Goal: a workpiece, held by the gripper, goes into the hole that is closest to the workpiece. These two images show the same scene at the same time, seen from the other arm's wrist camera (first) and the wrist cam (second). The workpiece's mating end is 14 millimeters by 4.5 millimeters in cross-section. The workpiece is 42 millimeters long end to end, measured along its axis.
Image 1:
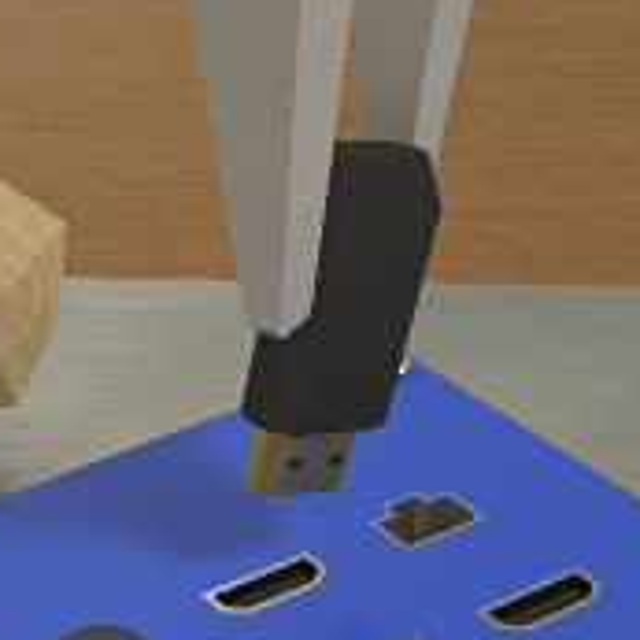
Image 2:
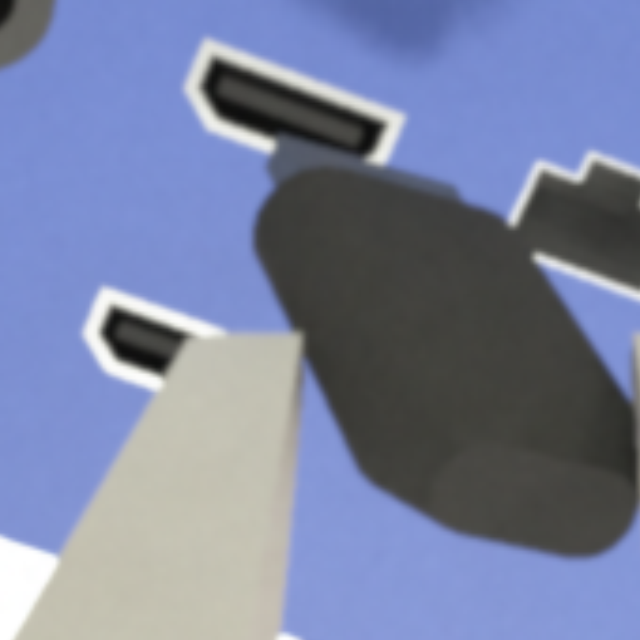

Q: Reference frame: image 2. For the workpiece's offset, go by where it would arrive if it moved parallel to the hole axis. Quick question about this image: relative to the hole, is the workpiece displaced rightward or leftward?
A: It's displaced rightward.

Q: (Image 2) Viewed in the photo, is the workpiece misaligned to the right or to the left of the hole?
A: Right

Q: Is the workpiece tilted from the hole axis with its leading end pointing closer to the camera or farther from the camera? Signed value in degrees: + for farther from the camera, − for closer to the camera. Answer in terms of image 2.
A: -4

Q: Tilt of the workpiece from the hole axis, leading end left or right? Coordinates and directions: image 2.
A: Left

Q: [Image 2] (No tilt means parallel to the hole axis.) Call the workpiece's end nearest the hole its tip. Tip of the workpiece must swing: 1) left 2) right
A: 2

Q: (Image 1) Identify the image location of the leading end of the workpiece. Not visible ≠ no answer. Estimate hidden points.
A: (297, 486)

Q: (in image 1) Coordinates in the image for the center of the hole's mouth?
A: (270, 585)

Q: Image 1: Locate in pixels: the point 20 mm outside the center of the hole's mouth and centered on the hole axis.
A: (272, 449)

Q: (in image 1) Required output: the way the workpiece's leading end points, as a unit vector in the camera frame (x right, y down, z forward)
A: [-0.15, 0.86, 0.50]

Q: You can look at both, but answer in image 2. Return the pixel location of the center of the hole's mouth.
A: (289, 115)

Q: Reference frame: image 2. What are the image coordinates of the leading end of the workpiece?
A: (354, 185)

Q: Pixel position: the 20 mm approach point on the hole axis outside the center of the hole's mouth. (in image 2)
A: (282, 221)

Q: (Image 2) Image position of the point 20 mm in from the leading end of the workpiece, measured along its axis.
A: (432, 322)

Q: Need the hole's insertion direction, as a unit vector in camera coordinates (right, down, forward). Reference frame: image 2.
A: [-0.04, -0.41, 0.91]

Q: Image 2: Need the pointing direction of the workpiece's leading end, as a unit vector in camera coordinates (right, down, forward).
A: [-0.29, -0.46, 0.84]

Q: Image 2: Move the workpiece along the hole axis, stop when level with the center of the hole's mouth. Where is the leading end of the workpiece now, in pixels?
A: (354, 123)

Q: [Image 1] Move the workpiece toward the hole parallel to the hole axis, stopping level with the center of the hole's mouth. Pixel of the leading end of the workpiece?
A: (294, 568)

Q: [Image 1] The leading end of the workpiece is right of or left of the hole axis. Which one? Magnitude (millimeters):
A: 3.0 mm right

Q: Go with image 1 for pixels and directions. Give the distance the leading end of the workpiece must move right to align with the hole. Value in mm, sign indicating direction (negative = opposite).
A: -3.0

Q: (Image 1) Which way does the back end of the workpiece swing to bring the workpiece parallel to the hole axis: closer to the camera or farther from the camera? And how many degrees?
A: 10 deg closer

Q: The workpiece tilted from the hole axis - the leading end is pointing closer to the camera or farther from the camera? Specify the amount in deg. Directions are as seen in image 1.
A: 10 deg closer
